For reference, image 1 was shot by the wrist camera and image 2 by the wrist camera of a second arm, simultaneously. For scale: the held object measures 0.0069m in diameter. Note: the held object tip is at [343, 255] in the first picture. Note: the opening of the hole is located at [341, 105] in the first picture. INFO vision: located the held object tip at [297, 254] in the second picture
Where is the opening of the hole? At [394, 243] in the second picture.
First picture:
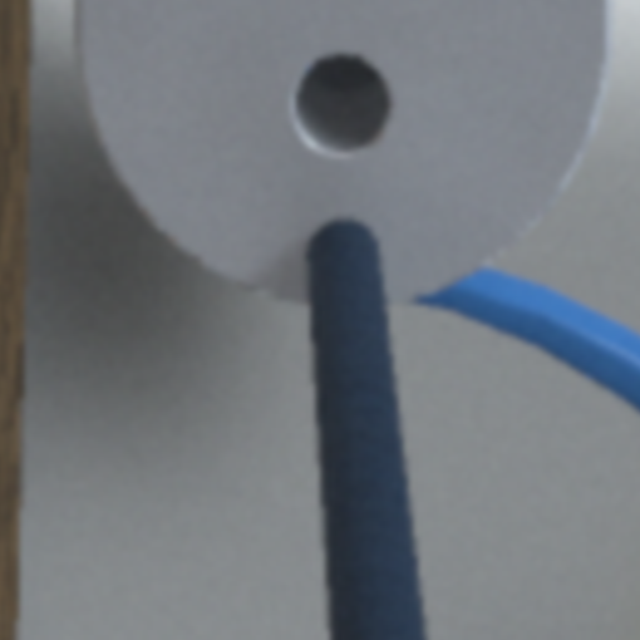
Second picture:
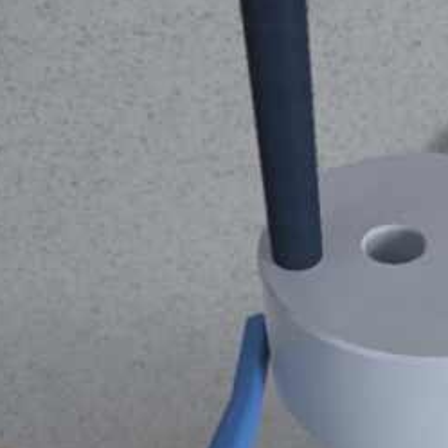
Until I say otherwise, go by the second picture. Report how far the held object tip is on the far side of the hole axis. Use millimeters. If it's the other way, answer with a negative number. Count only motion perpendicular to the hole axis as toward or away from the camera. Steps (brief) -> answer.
The second picture: tip at [297, 254], hole at [394, 243]
The first picture: tip at [343, 255], hole at [341, 105]
Let g be the gap along the axis, d the offset away from the second picture's camera, and s the offset to the right in the second picture
s ≈ -13.2 mm
In the second picture it looks -1.4 mm out along the axis: 0.8 g + 0.6 d + 0.04 s = -1.4
In the first picture it looks 0.8 mm across the axis (right is positive): -1.0 d + 0.08 s = 0.8
Solving: g = 0.3 mm, d = -1.9 mm
Final answer: -1.9
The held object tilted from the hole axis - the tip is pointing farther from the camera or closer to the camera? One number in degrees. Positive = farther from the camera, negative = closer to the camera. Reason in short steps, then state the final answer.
Tip at [297, 254]
30 mm back along its center line: [276, 38]
If it were straight, that would be at [275, 32]
The difference has a component of 6.2 px closer to the camera
At about 3.94 px/mm, that's 6.2 / 3.94 = 1.6 mm
Its rear end leans asin(1.6 / 30) = 3° that way, so its tip points farther from the camera
Final answer: 3
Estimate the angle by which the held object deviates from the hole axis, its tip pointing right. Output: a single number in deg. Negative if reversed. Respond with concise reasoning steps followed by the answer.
Tip at [297, 254]
30 mm back along its center line: [276, 38]
If it were straight, that would be at [275, 32]
The difference has a component of 2.2 px right
At about 9.35 px/mm, that's 2.2 / 9.35 = 0.2 mm
Its rear end leans asin(0.2 / 30) = 0° that way
Final answer: 0
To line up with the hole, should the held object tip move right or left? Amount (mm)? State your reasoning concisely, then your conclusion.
Tip at [297, 254], hole at [394, 243]
Gap along the axis ≈ 0.3 mm
Pushed straight in, it lands at [297, 256]
Its miss has a component of 97.2 px left
Scale that way ≈ 7.37 px/mm
Offset = 97.2 / 7.37 = 13.2 mm
Final answer: Right, 13.2 mm
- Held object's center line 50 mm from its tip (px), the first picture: [367, 517]
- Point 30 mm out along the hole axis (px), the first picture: [335, 239]
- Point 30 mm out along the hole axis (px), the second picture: [395, 24]
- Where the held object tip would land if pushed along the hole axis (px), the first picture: [343, 254]
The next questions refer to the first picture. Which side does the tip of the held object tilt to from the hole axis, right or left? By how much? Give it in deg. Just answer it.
Left, 3°
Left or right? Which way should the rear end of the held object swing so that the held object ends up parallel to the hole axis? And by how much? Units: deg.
Left, 3°
